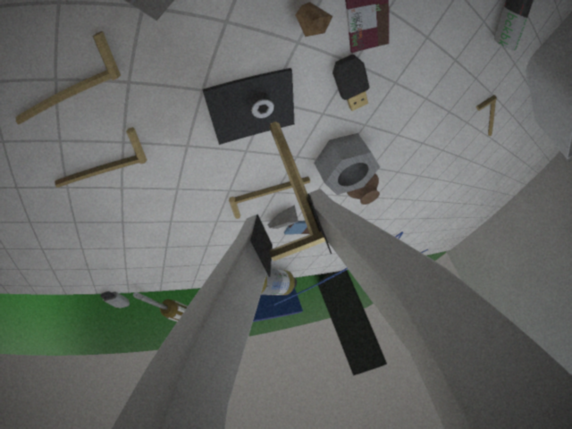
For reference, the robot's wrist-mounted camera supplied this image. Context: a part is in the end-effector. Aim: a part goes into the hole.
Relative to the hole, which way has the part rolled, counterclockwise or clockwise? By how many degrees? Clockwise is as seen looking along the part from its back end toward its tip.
Can't tell exactly from this view: somewhere between 5 deg counterclockwise and 35 deg counterclockwise. I'd look again from closer, or from another side.

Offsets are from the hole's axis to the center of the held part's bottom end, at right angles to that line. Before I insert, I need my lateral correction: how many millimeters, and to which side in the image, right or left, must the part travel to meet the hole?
1.5 mm, left

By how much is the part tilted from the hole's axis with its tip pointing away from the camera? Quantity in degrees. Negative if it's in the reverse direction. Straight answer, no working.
-13

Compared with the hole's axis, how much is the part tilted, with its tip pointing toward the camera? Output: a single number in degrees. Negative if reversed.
+13
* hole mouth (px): (263, 109)
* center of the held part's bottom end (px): (273, 124)
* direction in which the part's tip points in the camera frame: [-0.32, -0.90, 0.31]
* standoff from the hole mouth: 1.21 cm
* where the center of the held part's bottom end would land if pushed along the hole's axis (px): (267, 111)
